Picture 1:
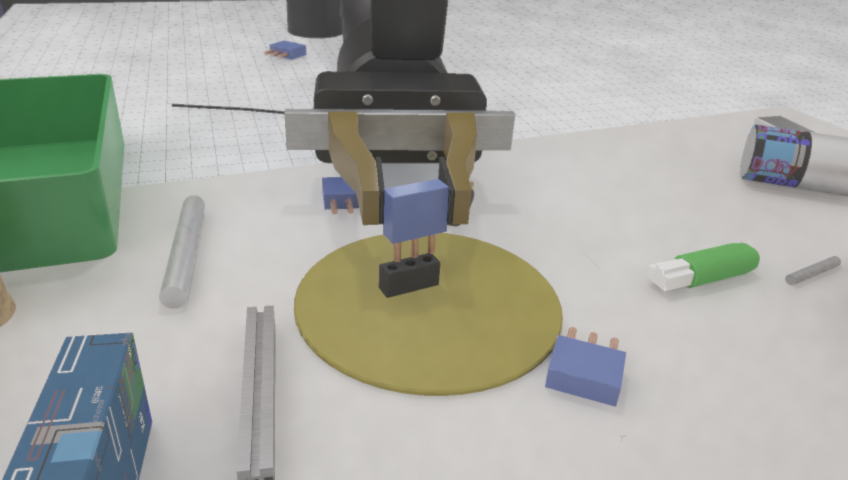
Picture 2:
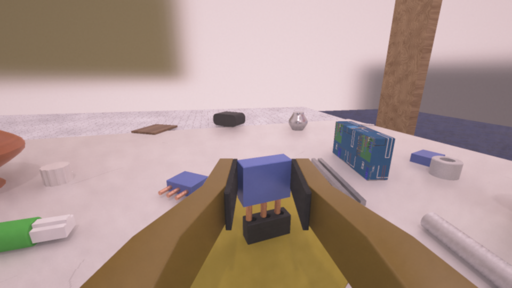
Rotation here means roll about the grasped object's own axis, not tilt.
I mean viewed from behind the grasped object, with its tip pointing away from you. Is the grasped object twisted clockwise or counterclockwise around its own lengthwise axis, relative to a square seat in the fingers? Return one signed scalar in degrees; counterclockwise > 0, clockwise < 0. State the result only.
+22
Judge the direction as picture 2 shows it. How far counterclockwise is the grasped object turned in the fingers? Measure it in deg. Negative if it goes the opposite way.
+22
